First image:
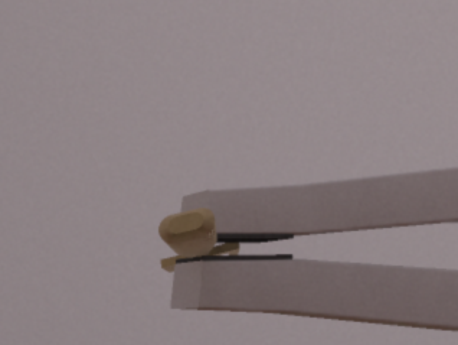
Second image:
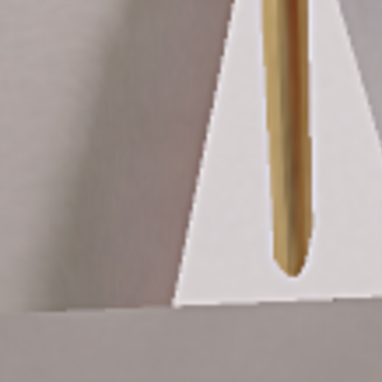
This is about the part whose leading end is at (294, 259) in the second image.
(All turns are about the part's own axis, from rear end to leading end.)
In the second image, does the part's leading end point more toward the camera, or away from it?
away
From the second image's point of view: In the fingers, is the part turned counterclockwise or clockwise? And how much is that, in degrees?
clockwise, 12 deg
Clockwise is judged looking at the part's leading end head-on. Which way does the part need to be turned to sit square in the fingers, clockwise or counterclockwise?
clockwise
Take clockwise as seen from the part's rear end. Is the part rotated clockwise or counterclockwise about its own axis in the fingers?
clockwise
